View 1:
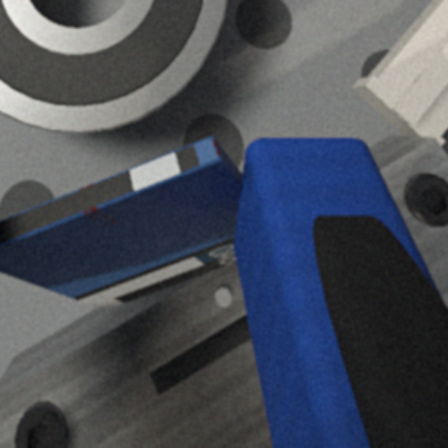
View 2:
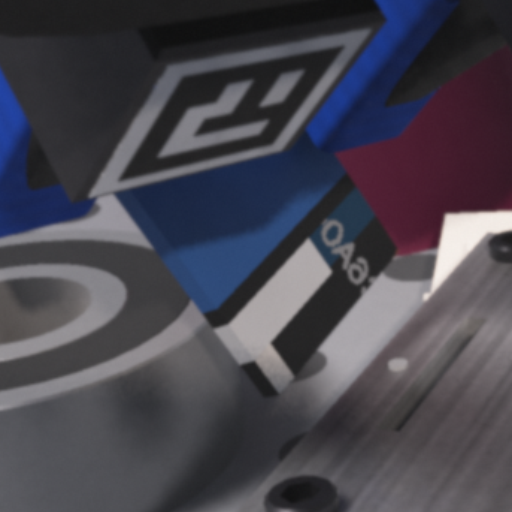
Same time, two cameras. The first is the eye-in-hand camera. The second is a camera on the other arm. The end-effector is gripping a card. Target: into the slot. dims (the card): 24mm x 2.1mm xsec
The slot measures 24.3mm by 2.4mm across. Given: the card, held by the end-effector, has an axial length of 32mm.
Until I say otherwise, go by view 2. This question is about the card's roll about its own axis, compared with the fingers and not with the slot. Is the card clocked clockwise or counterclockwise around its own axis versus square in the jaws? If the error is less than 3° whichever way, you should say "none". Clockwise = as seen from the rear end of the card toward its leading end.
Counterclockwise

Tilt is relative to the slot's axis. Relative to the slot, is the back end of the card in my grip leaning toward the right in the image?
No

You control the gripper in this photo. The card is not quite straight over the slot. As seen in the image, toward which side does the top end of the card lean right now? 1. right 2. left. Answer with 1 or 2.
2

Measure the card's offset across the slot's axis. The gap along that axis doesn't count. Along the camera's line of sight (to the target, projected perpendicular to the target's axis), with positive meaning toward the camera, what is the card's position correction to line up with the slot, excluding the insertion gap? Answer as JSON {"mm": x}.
{"mm": 2.6}

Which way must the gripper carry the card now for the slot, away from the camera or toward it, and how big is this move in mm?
Toward the camera, 2.6 mm.

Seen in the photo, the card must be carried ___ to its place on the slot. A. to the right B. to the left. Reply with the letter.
A

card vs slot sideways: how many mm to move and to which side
9.2 mm, right

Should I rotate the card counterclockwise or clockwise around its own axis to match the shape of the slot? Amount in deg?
Counterclockwise, 9°
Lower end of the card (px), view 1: (192,267)
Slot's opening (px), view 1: (239,331)
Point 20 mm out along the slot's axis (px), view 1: (267,401)
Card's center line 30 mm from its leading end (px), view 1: (96,204)
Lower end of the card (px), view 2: (336,321)
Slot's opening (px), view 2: (435,370)
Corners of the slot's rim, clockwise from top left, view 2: (466,317), (487,319), (399,431), (374,428)
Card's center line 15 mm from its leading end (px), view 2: (250,198)
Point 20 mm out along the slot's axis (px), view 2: (418,183)
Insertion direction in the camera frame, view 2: [0.02, 0.92, 0.40]
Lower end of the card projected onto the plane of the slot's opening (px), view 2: (341,368)
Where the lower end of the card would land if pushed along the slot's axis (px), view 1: (190,258)

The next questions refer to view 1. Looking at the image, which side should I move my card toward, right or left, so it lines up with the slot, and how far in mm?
Right, 5.7 mm

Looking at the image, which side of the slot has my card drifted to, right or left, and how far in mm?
Left, 5.7 mm

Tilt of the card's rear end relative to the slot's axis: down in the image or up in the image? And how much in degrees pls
Up, 19°

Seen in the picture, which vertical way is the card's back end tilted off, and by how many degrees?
Up, 19°
